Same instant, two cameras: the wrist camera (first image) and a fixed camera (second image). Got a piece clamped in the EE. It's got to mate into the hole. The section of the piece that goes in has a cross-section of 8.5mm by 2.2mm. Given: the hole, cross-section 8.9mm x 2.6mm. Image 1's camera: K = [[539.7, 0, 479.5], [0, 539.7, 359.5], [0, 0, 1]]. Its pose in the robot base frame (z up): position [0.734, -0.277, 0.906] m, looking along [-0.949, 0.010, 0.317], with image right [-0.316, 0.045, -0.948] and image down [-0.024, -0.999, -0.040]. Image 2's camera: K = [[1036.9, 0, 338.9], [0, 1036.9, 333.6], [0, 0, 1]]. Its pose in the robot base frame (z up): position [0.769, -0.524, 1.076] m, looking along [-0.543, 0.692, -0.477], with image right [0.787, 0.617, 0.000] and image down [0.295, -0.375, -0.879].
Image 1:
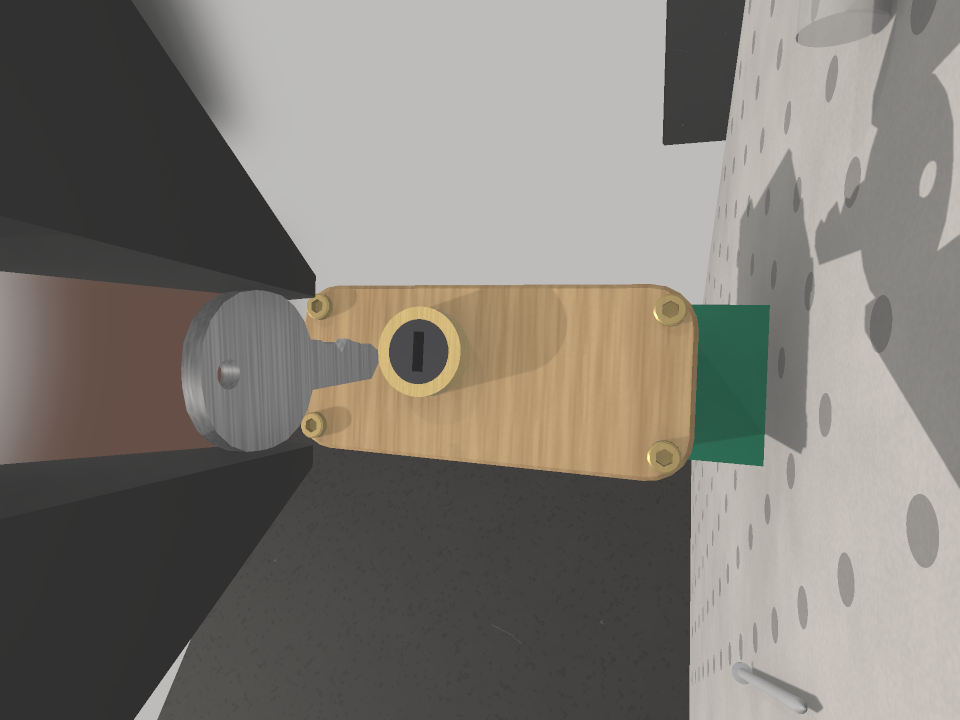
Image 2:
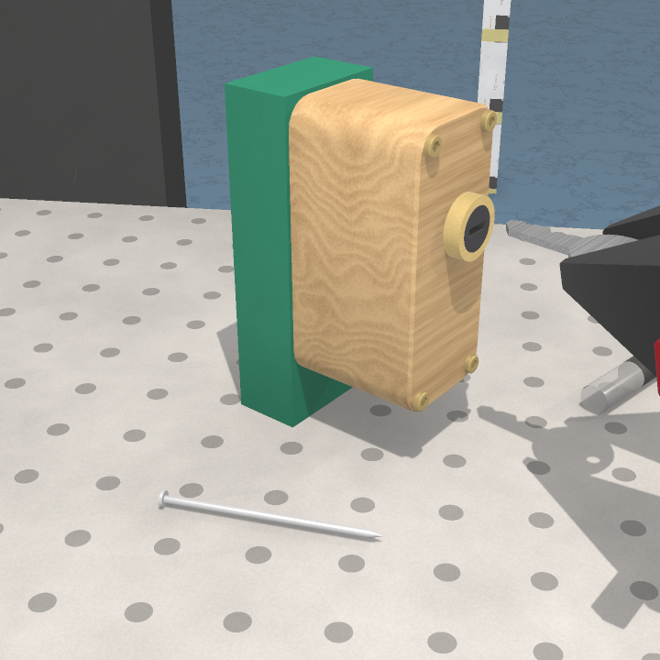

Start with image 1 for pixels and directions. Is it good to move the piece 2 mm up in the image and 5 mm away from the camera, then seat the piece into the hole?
Not yet. That move goes the wrong way. Swing the piece's rear end 5.0 degrees up in the image, pivoting on its tip. Twist it 2.2 degrees clockwise, as seen from its rear end. Shift the piece 2 mm up in the image and 5 mm towards the camera. Then slide it straight in.
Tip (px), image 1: [373, 356]
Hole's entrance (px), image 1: [418, 351]
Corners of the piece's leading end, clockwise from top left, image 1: [368, 350], [378, 350], [378, 362], [369, 362]
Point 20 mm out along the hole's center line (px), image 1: [372, 347]
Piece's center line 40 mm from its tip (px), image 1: [224, 373]
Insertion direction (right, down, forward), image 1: [0.32, 0.02, 0.95]
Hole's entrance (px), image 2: [477, 228]
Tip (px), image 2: [508, 224]
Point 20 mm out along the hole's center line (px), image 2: [537, 245]
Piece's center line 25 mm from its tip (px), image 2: [584, 249]
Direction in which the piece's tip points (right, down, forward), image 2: [-0.73, -0.33, 0.60]
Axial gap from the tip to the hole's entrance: 11 mm
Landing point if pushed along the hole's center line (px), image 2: [475, 215]
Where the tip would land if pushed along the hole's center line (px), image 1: [398, 358]
